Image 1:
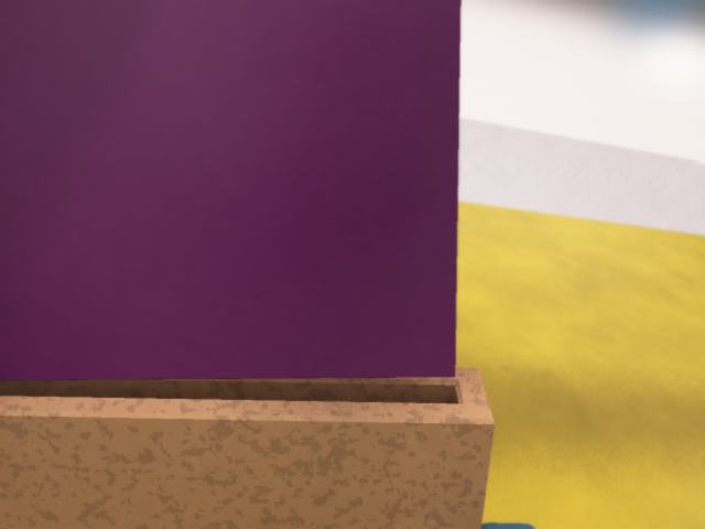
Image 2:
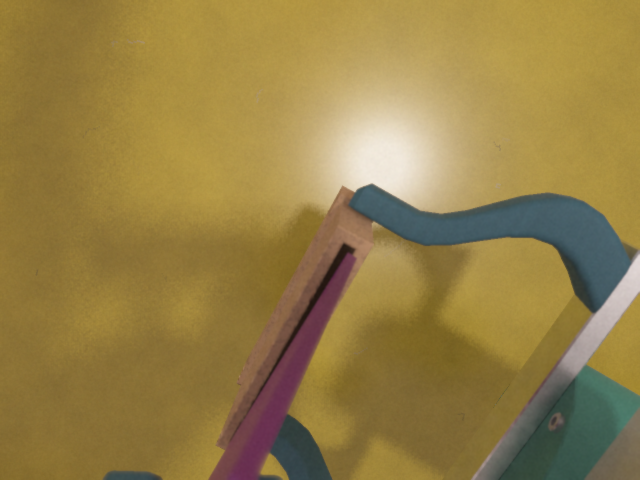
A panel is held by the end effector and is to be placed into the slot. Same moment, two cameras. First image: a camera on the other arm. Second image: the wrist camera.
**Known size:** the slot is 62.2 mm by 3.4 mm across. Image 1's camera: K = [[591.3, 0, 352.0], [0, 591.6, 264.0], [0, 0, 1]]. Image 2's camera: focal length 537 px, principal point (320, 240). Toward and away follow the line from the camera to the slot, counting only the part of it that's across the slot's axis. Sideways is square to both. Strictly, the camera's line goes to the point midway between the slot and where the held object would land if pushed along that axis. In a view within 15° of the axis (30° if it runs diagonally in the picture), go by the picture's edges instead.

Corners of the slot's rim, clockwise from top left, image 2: (343, 243), (356, 249), (241, 448), (230, 442)
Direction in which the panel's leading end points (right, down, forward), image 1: [0.04, 0.95, 0.32]

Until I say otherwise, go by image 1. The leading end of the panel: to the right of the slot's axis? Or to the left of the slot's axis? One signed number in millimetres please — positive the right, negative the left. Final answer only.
-0.3
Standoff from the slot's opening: 1.7 mm

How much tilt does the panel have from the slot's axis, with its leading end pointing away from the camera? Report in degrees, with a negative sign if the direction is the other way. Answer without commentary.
-7
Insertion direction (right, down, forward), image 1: [0.00, 0.91, 0.41]
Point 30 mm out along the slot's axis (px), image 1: (122, 100)
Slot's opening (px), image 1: (166, 386)
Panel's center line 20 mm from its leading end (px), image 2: (266, 397)
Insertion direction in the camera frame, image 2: [0.07, -0.24, 0.97]
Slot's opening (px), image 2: (289, 351)
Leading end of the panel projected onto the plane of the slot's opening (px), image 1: (164, 387)
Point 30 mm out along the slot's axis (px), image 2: (270, 420)
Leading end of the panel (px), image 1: (162, 374)
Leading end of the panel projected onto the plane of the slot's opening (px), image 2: (290, 352)
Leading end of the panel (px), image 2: (289, 355)

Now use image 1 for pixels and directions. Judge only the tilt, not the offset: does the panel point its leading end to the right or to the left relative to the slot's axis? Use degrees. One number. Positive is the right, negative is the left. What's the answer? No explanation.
0

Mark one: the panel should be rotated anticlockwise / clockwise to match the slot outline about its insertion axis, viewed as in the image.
anticlockwise

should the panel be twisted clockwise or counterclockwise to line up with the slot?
counterclockwise

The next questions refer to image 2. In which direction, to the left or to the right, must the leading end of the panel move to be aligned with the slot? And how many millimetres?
0.2 mm left
